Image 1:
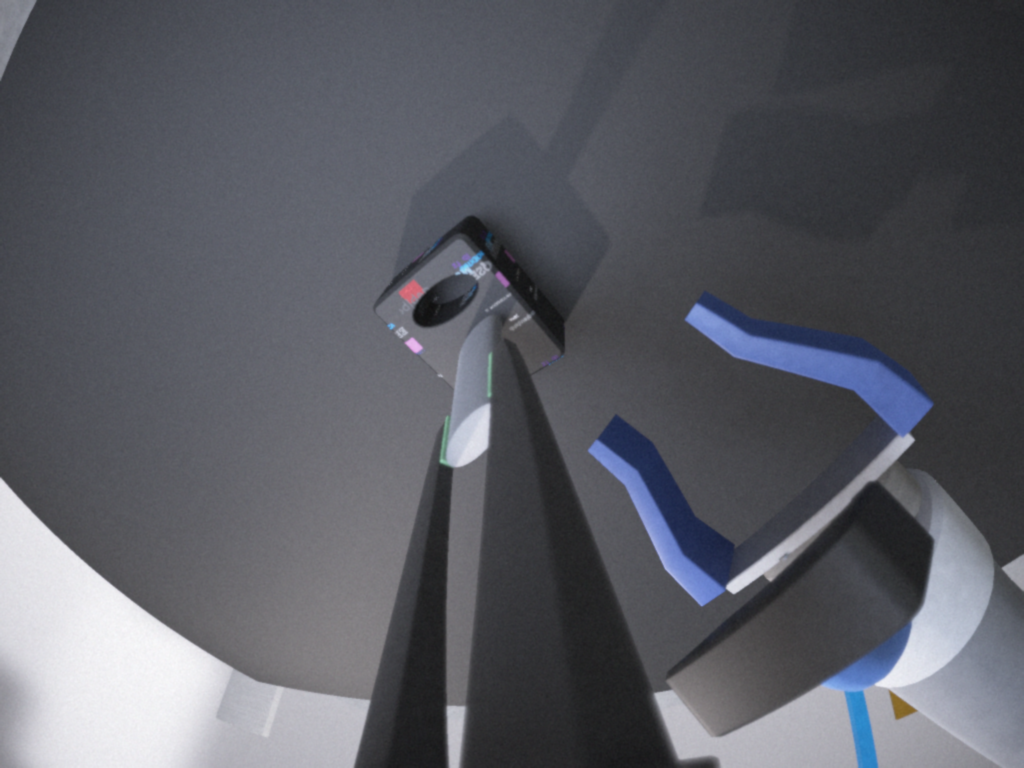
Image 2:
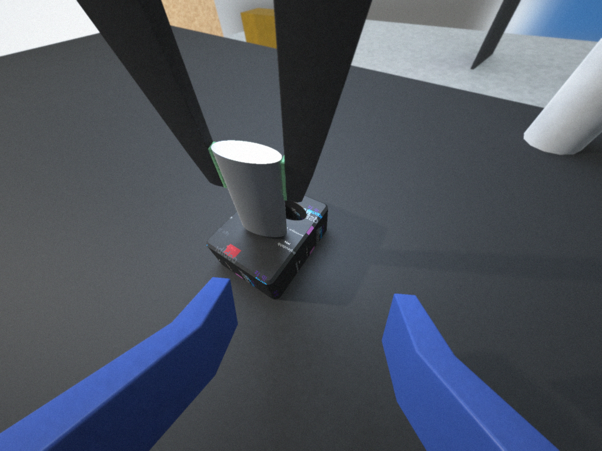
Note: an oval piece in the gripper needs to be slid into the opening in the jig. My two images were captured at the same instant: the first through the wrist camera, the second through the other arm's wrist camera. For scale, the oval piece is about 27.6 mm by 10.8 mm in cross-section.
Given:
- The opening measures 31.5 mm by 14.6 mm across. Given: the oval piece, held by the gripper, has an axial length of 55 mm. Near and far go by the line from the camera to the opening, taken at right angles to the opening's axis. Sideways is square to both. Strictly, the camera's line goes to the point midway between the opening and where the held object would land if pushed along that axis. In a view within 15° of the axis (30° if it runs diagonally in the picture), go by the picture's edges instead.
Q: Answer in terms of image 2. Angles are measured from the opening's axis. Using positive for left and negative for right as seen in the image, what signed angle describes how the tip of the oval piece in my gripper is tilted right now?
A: 3°

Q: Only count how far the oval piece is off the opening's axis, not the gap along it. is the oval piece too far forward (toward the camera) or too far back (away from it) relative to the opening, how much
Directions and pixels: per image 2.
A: too far forward, 14.2 mm

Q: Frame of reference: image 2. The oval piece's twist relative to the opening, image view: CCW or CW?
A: CCW

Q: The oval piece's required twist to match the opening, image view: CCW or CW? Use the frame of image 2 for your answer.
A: CW

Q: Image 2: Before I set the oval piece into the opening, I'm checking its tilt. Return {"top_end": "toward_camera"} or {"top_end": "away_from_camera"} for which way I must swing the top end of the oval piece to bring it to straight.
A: {"top_end": "away_from_camera"}

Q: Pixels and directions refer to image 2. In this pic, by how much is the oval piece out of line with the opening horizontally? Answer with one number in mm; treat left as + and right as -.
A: +15.4 mm

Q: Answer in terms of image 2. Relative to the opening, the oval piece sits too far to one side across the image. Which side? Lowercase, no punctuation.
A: left

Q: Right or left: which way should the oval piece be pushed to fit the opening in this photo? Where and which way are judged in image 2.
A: It should be pushed to the right.
